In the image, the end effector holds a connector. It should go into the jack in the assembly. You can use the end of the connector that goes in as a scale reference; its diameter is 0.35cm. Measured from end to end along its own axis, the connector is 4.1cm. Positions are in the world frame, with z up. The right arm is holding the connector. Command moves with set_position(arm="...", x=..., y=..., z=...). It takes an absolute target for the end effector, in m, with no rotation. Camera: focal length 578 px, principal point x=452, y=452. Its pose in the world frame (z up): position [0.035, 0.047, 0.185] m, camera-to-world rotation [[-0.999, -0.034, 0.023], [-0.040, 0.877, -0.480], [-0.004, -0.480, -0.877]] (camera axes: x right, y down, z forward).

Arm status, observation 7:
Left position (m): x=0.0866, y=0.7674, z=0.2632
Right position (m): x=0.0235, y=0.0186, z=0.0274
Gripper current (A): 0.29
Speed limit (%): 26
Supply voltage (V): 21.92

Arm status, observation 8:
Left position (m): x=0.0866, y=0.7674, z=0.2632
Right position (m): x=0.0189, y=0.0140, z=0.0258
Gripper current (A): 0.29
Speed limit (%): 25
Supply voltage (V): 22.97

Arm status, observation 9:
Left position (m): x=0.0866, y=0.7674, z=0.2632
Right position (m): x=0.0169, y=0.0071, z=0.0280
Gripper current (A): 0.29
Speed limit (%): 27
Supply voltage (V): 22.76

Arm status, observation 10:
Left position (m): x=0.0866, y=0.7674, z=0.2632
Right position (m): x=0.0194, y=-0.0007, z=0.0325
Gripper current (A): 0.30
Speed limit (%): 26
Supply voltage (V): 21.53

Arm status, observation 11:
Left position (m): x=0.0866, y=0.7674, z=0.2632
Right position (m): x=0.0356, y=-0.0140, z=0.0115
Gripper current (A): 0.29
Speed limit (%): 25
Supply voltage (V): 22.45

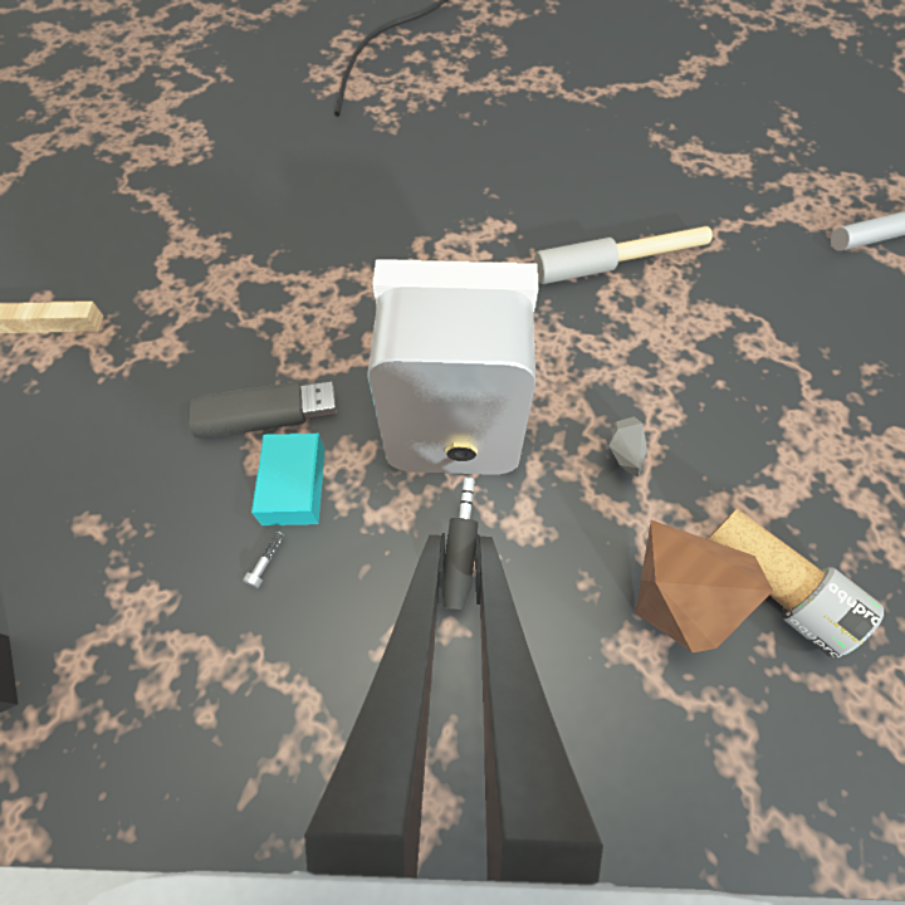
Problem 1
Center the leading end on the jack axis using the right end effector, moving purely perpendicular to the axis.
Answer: set_position(arm="right", x=0.0384, y=-0.0140, z=0.0117)

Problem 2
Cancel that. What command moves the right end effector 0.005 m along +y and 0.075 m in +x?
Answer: set_position(arm="right", x=0.1106, y=-0.0090, z=0.0115)
